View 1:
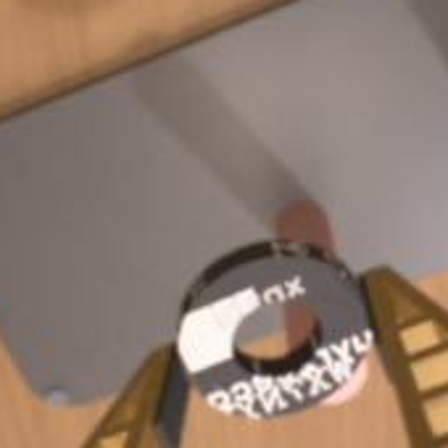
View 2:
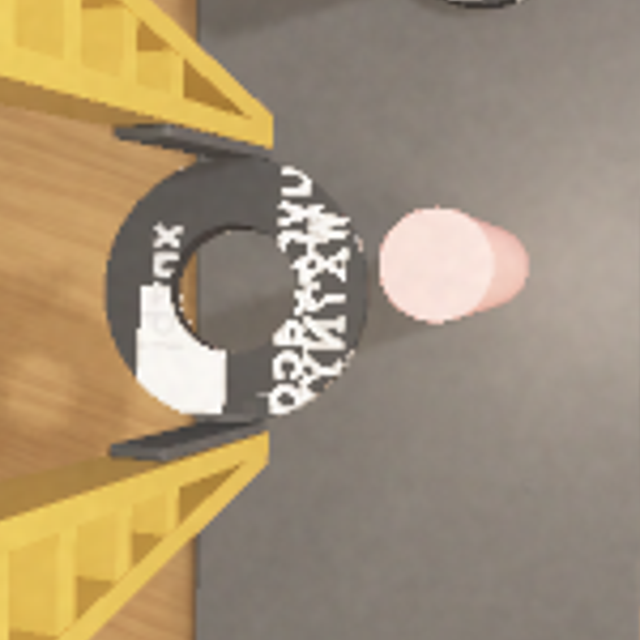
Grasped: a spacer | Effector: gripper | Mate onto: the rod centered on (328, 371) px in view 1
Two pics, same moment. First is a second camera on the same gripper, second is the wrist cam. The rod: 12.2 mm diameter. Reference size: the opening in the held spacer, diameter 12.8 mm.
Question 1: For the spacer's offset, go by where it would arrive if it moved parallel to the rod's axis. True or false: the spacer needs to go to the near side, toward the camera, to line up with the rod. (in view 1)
False
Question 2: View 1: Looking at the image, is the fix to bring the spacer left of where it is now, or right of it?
The fix is to bring it right.
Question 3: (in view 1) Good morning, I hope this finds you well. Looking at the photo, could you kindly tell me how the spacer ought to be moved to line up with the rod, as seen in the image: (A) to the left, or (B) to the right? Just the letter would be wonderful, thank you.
B
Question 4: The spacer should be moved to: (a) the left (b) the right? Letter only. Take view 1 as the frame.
b
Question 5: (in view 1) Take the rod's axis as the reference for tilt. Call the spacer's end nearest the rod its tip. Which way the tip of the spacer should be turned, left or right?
It should be turned to the right.
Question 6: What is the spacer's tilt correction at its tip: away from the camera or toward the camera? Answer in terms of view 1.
The tip needs 6° away from the camera.
